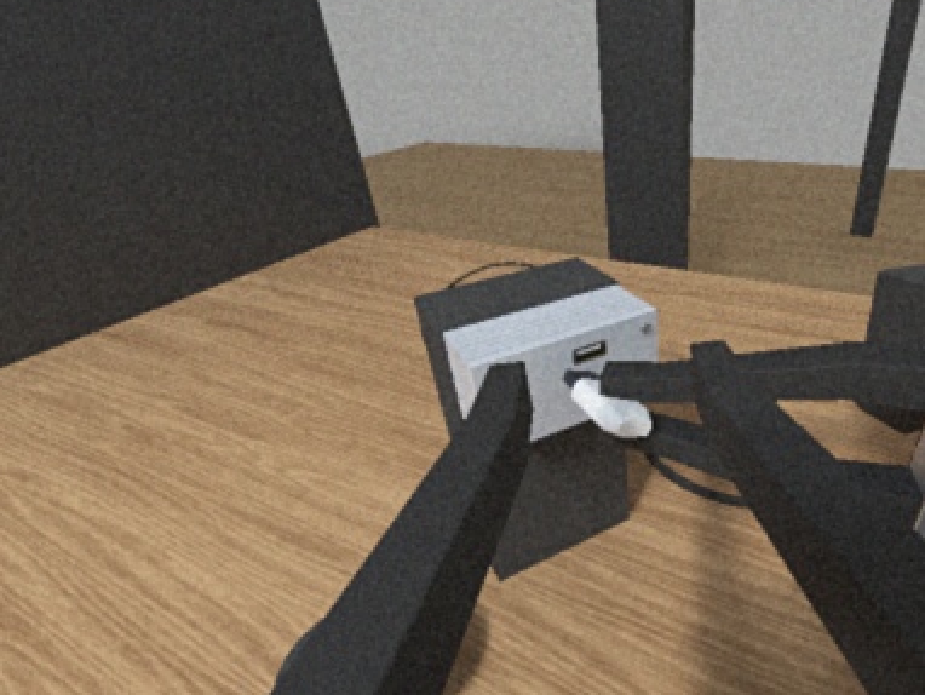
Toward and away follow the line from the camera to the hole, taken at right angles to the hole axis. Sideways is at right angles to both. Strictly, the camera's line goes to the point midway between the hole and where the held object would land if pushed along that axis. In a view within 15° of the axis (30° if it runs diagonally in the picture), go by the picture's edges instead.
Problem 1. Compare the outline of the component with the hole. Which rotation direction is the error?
Clockwise
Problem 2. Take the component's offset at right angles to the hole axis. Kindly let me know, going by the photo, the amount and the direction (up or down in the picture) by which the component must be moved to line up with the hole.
Up, 9 mm
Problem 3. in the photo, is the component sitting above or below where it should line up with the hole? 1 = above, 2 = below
2
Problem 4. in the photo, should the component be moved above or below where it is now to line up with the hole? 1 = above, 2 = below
1
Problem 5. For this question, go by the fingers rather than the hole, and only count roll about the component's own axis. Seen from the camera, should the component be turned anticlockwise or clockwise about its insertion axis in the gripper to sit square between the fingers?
Anticlockwise
